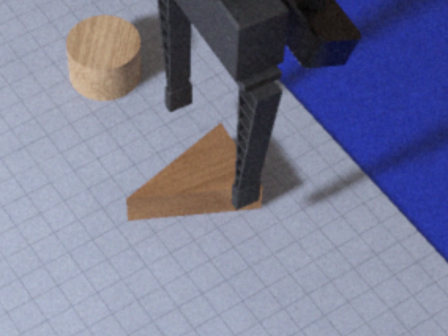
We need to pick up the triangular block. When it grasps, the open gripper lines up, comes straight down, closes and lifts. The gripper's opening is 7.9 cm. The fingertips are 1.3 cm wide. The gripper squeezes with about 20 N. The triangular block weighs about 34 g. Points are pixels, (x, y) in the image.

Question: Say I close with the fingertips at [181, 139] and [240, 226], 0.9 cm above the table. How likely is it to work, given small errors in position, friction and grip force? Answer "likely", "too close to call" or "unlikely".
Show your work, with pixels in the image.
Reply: Way in: clear.
The fingers overlap it by 1.6 cm from their tips.
Width at the pads: 4.6 cm
Once gripped, the pads press on it about 20° from head-on.
Weight: about 34 g
Center of mass: [203, 179], 0.5 cm horizontally from the middle of where it's gripped
The pads can hold that.
Answer: likely
